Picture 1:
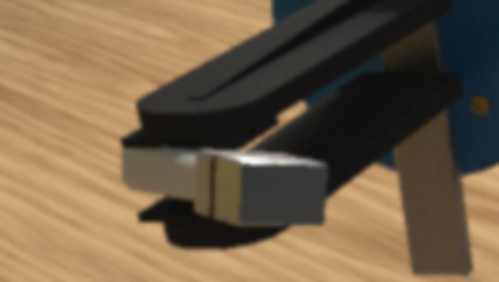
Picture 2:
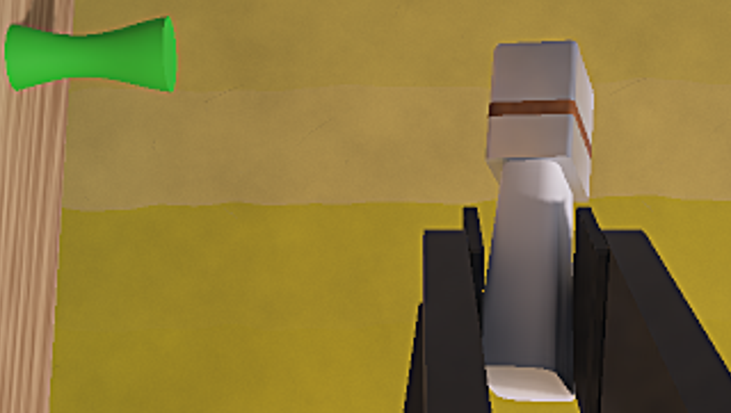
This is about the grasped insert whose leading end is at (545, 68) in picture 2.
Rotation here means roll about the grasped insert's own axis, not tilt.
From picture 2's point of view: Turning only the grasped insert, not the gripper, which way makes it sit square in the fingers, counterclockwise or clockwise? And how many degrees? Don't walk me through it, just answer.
Clockwise, 16°
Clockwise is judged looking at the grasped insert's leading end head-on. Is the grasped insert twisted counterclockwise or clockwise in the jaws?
Clockwise
